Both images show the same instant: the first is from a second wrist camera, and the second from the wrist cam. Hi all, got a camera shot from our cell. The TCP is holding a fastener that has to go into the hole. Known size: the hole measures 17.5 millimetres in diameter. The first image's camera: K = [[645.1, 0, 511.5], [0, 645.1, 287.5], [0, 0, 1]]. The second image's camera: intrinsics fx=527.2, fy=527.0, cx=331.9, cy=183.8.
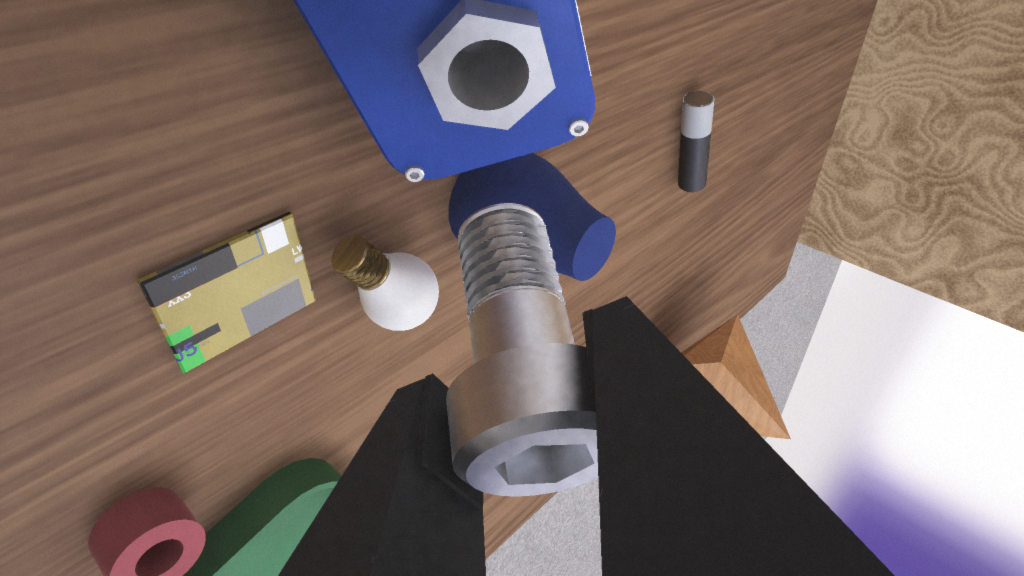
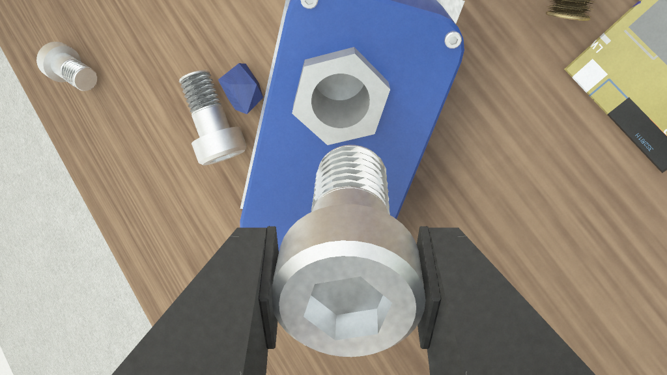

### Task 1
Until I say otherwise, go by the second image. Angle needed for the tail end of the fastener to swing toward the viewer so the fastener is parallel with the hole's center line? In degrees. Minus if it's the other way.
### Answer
-0.8
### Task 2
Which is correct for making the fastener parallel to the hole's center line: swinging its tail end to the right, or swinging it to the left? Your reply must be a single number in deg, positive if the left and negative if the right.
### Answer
-2.6
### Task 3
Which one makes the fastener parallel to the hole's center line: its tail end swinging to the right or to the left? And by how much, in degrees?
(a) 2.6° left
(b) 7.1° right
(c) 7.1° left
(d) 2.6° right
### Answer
d
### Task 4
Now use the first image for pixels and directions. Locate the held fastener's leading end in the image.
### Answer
(501, 233)
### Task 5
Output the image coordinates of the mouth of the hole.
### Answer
(488, 76)
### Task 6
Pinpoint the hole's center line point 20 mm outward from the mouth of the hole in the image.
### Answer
(497, 138)
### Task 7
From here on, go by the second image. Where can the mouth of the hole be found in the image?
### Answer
(340, 101)
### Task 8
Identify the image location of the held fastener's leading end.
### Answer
(351, 174)
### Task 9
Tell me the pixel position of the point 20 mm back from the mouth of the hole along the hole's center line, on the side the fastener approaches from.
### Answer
(341, 131)
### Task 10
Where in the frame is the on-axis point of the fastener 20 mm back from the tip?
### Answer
(349, 225)
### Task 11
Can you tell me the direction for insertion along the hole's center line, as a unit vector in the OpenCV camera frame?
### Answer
[0.00, -0.52, 0.85]
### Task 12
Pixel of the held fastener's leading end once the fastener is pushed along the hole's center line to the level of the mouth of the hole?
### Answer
(347, 99)
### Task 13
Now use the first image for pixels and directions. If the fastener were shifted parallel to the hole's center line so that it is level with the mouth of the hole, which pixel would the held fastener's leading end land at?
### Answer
(482, 83)
